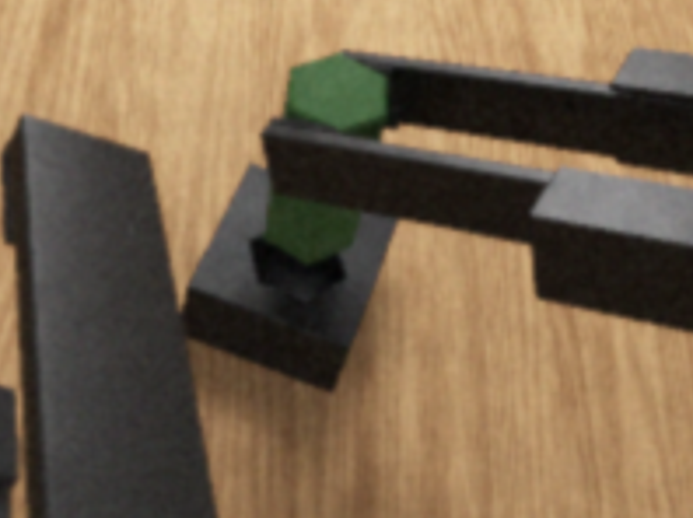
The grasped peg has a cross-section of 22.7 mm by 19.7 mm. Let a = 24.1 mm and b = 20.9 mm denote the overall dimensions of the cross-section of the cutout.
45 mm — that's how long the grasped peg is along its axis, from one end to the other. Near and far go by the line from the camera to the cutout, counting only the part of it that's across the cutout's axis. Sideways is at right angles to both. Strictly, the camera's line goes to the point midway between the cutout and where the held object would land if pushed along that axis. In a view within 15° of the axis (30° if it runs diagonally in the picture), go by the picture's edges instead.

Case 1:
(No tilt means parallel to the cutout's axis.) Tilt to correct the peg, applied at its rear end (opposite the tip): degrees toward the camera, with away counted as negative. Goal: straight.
-5°
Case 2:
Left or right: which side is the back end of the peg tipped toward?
Left
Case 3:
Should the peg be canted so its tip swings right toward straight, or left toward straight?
Left
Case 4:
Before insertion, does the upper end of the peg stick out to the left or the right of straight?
left
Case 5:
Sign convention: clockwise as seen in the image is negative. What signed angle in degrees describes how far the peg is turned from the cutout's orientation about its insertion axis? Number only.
-13
